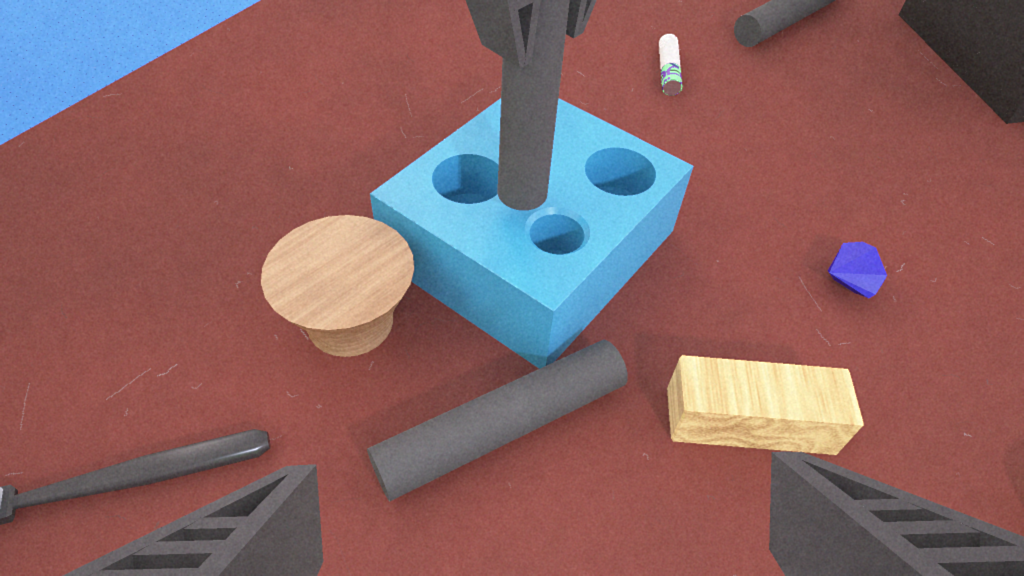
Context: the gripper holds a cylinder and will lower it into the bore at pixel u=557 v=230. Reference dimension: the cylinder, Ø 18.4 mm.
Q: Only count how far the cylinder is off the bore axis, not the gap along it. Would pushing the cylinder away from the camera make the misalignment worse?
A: Yes
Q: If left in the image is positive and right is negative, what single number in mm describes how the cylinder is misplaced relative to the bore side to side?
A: +14.2 mm
